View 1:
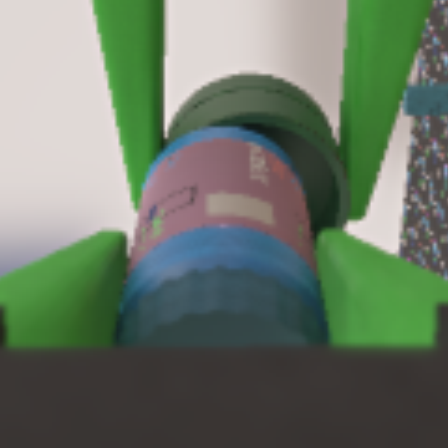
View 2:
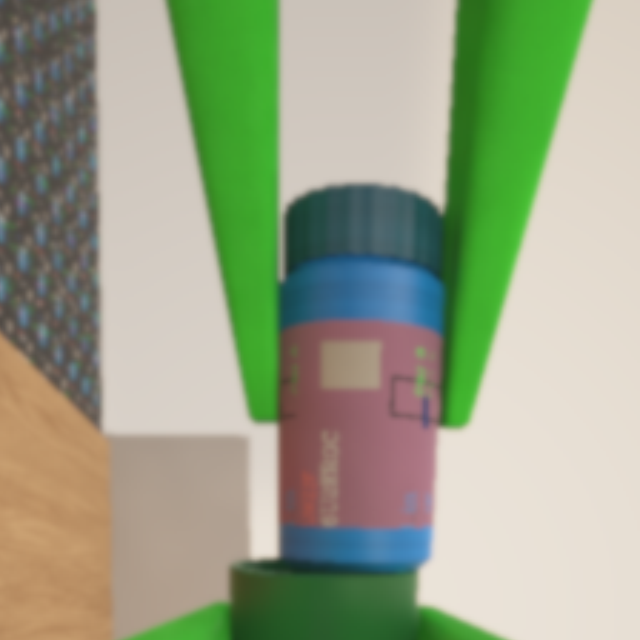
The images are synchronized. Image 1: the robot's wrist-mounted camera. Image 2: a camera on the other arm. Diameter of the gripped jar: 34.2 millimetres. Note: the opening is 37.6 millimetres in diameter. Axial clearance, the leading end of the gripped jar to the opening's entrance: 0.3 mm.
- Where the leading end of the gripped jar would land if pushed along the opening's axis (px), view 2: (354, 566)
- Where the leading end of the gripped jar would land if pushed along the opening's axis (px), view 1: (223, 197)
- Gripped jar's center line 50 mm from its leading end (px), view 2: (360, 326)
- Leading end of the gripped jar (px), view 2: (354, 564)
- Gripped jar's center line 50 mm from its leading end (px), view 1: (222, 325)
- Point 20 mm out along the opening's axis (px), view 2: (326, 473)
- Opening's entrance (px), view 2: (325, 564)
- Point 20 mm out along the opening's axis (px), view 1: (256, 248)
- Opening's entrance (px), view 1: (253, 205)
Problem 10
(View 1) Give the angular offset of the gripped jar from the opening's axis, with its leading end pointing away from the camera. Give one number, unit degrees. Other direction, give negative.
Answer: -1
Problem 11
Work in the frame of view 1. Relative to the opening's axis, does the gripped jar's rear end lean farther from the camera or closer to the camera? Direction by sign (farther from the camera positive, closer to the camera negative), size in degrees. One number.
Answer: 1
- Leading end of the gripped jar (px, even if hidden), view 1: (223, 198)
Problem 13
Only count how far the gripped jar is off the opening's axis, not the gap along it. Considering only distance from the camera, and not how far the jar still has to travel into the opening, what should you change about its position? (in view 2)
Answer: Move it farther from the camera
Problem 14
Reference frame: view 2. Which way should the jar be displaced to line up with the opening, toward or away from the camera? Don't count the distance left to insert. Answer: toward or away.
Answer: away
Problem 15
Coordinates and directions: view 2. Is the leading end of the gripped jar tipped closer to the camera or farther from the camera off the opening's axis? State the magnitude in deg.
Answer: Closer, 1°
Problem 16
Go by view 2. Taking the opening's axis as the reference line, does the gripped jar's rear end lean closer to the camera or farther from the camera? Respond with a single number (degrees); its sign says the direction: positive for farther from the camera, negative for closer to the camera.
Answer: 1
